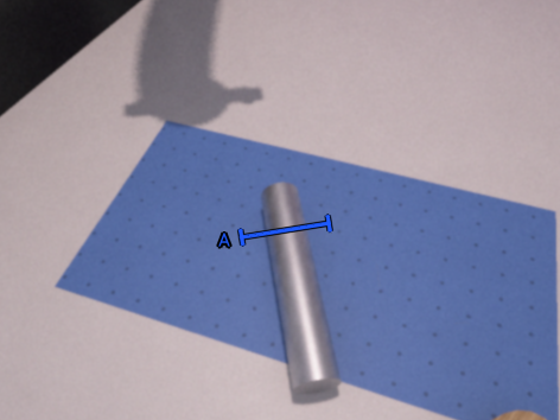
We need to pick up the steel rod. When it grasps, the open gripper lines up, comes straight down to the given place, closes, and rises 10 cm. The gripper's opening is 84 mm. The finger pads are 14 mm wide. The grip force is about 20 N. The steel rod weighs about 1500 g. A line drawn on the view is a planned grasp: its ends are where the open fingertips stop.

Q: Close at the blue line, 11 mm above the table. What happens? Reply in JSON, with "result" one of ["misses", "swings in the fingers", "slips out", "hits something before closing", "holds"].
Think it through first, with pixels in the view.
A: Open fingertips: [241, 237] and [328, 223]
Way in: clear.
The fingers overlap it by 26 mm from their tips.
Width at the pads: 36 mm
Once gripped, the pads press on it head-on.
Weight: about 1500 g
Center of mass: [295, 277], 55 mm horizontally from the middle of where it's gripped
That's more twist than the pads can resist.
Answer: {"result": "swings in the fingers"}
